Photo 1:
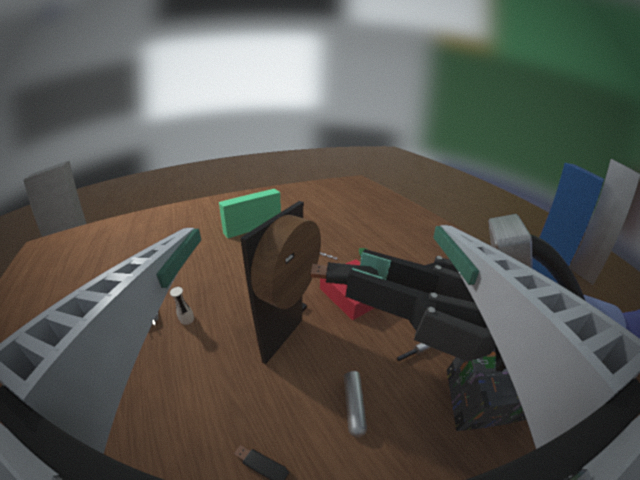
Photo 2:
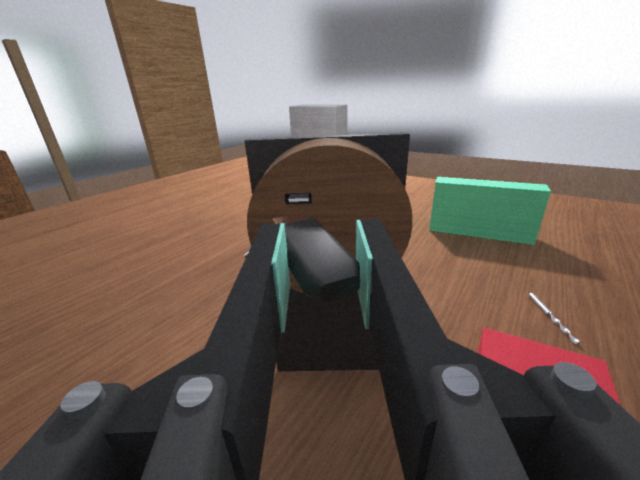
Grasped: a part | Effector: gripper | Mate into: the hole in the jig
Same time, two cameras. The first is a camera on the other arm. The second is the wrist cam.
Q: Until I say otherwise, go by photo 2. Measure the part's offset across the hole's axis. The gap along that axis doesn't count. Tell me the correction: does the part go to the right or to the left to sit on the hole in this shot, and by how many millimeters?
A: To the right, 2.5 millimeters
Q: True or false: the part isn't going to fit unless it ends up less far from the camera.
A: True
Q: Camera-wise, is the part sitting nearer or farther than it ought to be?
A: farther
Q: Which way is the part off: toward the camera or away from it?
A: Away from the camera, 2.8 mm.
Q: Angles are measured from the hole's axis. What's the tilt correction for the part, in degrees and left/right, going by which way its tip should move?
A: 22° right
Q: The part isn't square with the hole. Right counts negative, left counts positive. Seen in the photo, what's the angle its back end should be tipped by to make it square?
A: 22°
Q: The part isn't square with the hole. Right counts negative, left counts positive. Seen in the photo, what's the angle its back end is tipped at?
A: -22°
